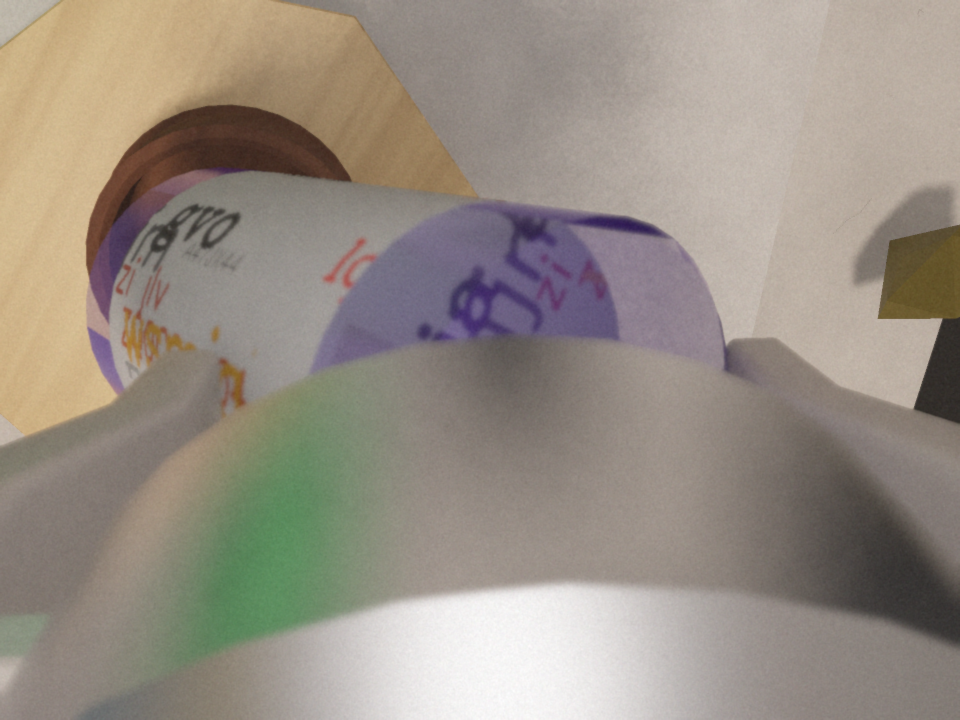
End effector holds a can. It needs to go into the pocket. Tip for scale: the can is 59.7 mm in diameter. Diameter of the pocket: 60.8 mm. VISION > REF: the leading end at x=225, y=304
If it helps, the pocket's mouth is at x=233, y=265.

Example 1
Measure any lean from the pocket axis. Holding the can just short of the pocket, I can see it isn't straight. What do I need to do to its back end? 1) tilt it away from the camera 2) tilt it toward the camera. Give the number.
1
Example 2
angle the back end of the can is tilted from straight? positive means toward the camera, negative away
+12°
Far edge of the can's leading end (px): x=214, y=425
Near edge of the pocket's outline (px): x=254, y=149
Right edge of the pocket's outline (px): x=348, y=288
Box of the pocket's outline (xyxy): [107, 146, 349, 373]
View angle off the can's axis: 26 degrees
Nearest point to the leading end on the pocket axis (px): x=225, y=306
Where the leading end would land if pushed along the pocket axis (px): x=233, y=264
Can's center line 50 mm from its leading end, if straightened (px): x=209, y=394
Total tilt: 28 degrees
